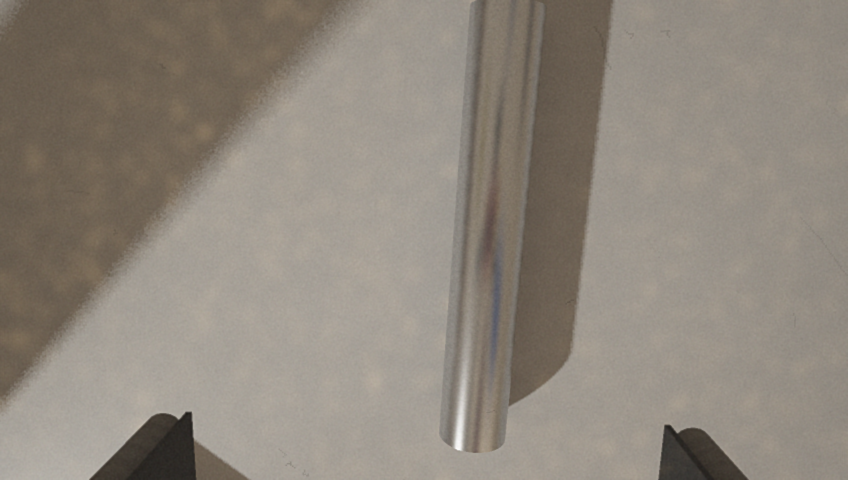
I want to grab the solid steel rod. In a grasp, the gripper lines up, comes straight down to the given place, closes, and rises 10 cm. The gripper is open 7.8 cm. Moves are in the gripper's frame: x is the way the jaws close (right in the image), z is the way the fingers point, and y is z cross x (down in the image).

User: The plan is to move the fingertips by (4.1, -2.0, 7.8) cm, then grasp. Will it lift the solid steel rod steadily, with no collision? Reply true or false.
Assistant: true

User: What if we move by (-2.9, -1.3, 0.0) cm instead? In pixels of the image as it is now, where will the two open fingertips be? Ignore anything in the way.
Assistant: (16, 382) and (487, 395)

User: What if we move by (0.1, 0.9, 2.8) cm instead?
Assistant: (255, 423) and (610, 433)

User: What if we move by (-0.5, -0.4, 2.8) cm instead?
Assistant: (226, 370) and (588, 379)
